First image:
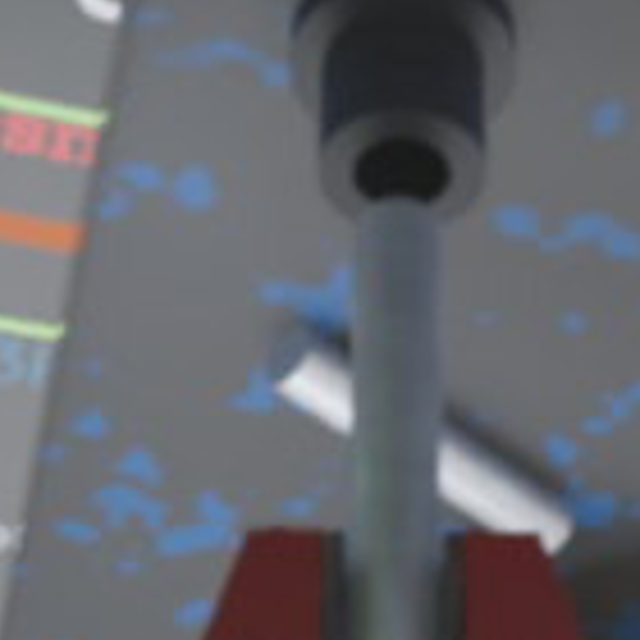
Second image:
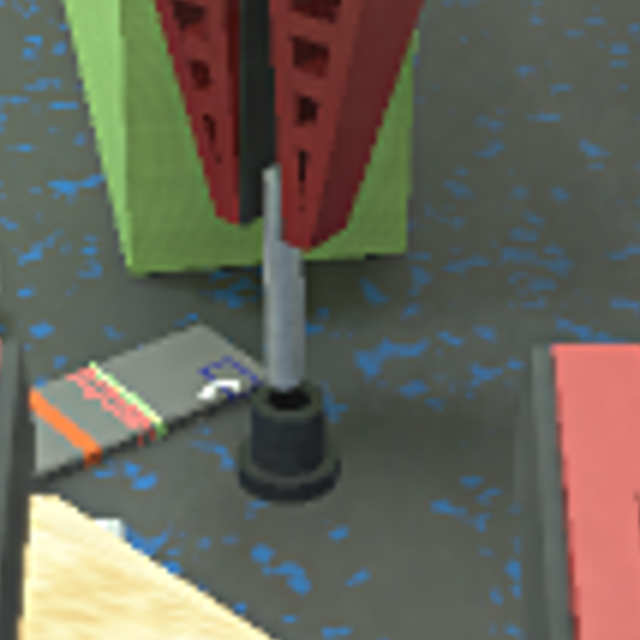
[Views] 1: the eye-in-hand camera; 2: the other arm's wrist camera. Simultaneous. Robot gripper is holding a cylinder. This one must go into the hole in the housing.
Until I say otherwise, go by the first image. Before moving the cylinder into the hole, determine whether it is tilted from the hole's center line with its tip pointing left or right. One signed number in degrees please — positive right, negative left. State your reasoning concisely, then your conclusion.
Tip at x=398, y=228
20 mm back along its center line: x=394, y=511
If it were straight, that would be at x=395, y=507
The difference has a component of 0.6 px left
At about 19.0 px/mm, that's 0.6 / 19.0 = 0.0 mm
Its back end leans asin(0.0 / 20) = 0° that way
Answer: 0
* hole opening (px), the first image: x=401, y=174
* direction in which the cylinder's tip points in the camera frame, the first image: [0.01, -0.84, 0.54]
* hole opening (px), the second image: x=288, y=399
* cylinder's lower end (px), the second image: x=284, y=377
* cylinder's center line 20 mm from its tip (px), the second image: x=283, y=245
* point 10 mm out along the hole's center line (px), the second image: x=289, y=335
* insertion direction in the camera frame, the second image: [-0.01, 0.84, 0.54]
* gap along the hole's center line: 3.7 mm
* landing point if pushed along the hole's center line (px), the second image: x=284, y=401
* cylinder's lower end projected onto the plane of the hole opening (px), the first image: x=398, y=183
